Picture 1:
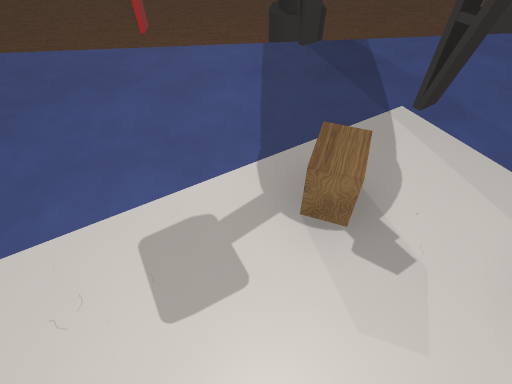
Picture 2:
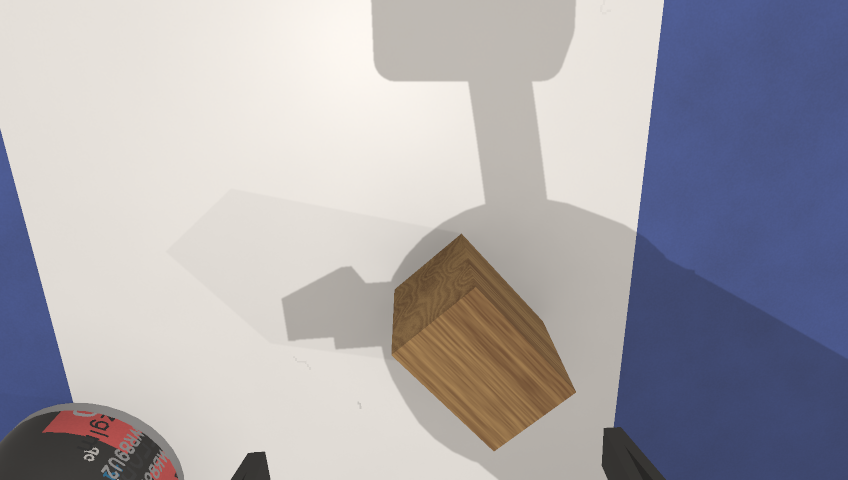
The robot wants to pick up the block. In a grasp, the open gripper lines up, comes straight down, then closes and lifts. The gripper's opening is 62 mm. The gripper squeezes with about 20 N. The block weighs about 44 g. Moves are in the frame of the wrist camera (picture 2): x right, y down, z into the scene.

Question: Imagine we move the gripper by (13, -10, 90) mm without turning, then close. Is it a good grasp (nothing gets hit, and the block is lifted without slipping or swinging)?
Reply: Yes.

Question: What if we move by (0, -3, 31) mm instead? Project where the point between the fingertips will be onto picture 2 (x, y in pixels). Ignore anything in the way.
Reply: (433, 396)

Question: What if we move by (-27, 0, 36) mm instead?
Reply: (324, 402)

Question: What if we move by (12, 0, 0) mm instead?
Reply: (501, 458)

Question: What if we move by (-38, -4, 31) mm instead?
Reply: (273, 392)

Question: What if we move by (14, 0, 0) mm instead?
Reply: (510, 457)

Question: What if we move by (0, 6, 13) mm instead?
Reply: (434, 462)

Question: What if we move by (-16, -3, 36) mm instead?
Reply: (369, 390)
